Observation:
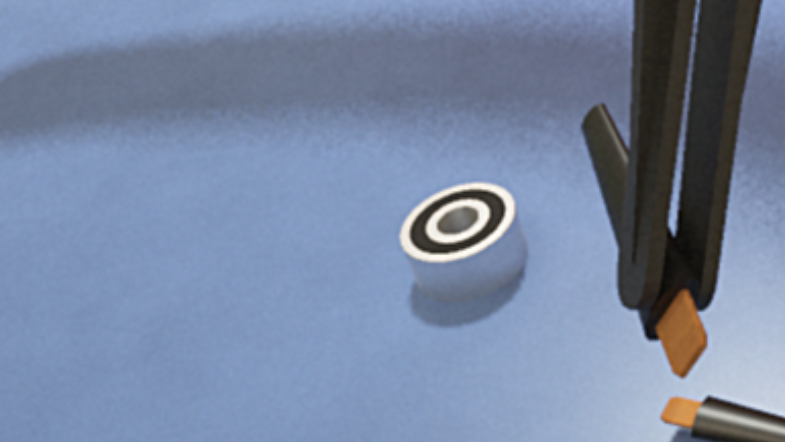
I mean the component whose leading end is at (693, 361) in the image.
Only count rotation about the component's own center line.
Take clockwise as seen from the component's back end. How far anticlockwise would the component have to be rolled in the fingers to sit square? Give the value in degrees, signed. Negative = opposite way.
-13
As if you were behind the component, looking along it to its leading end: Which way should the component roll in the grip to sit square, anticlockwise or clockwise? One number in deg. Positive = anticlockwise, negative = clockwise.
-13
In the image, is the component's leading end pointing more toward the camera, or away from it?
toward
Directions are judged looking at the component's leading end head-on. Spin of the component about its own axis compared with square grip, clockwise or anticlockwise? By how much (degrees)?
13° clockwise
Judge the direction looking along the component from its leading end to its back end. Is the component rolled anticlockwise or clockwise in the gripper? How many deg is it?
13° clockwise
